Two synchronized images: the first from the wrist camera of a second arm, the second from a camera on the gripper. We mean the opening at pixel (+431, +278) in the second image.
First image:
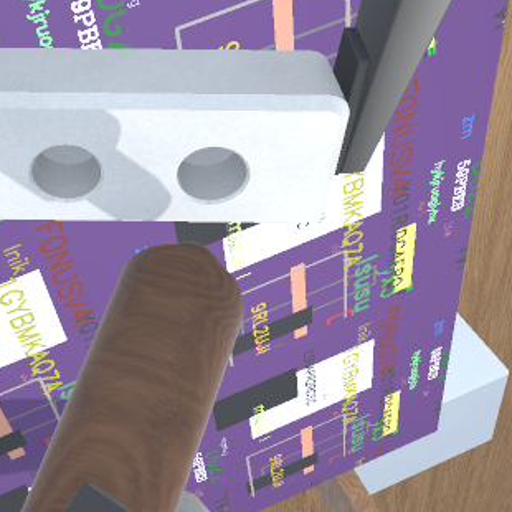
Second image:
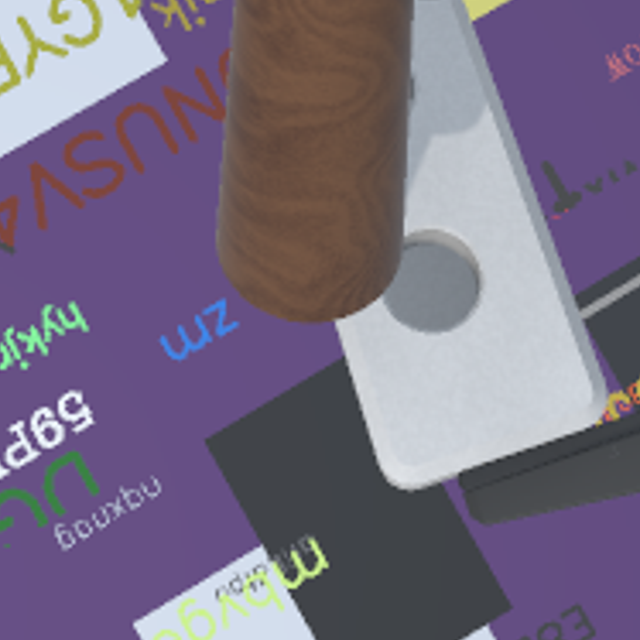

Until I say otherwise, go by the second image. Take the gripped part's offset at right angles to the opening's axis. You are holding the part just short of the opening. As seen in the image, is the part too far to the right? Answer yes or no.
No

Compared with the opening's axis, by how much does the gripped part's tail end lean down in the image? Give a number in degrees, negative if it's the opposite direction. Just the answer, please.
-21

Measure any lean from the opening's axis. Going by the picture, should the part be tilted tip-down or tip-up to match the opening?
tip-up

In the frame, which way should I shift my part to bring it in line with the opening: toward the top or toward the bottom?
top

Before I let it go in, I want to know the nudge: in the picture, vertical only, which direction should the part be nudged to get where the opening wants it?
Up

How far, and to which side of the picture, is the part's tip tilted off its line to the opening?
4° to the left

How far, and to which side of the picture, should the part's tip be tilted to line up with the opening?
4° to the right
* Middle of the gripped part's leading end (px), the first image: (192, 264)
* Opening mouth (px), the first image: (212, 176)
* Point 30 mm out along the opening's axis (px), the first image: (236, 314)
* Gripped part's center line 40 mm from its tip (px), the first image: (127, 436)
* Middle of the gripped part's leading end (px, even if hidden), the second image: (307, 284)
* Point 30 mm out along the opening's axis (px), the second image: (437, 230)
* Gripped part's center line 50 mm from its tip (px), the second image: (323, 12)
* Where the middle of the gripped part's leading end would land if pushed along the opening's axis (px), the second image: (309, 293)
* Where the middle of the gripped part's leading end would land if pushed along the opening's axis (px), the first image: (189, 237)
